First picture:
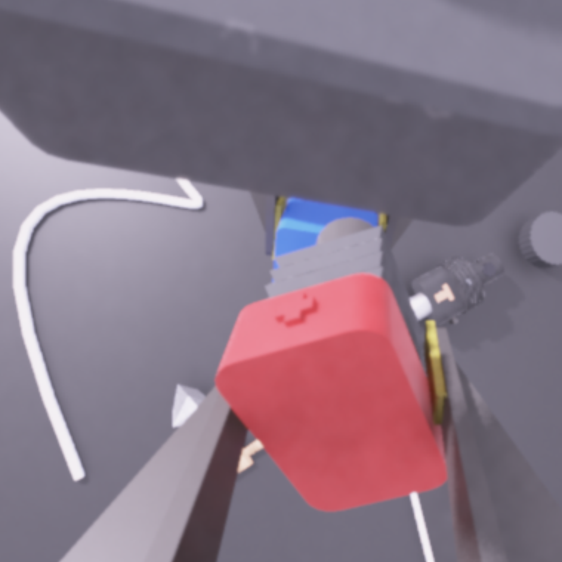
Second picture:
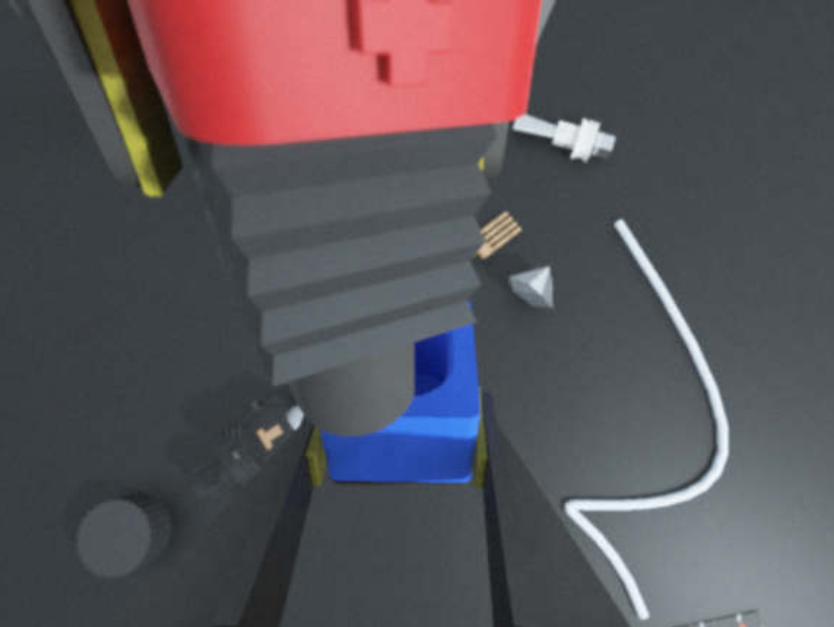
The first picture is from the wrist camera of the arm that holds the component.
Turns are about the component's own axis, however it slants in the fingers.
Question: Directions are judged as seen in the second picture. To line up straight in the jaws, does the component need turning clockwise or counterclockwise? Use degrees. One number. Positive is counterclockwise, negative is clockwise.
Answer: -19.5
